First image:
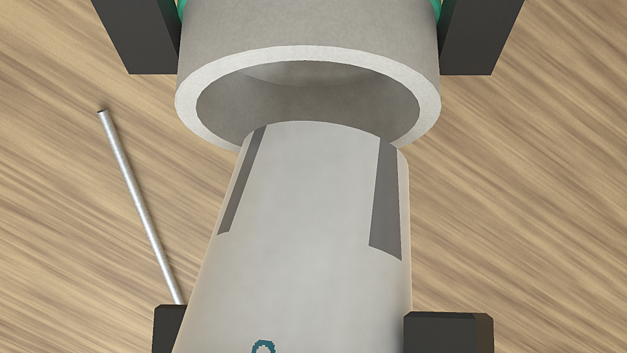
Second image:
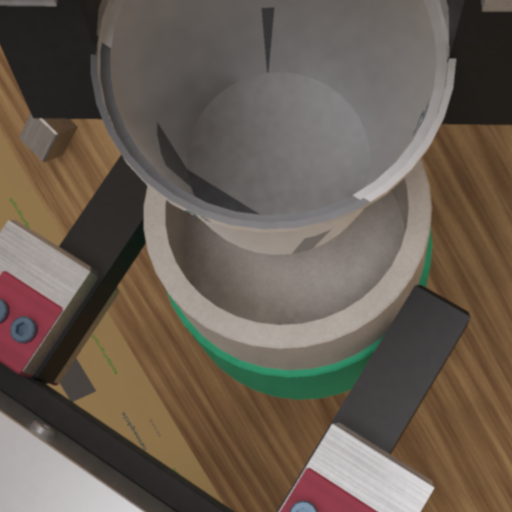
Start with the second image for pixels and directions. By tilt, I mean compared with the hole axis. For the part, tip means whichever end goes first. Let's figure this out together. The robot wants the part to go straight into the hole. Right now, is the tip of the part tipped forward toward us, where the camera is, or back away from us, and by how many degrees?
Back away from us, 8 degrees.
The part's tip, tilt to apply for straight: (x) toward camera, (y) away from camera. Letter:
x
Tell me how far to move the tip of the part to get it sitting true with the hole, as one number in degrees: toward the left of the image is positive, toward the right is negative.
-3°
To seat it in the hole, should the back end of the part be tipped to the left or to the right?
left
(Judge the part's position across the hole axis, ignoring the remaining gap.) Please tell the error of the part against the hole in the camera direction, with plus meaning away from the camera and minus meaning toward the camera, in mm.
+6 mm
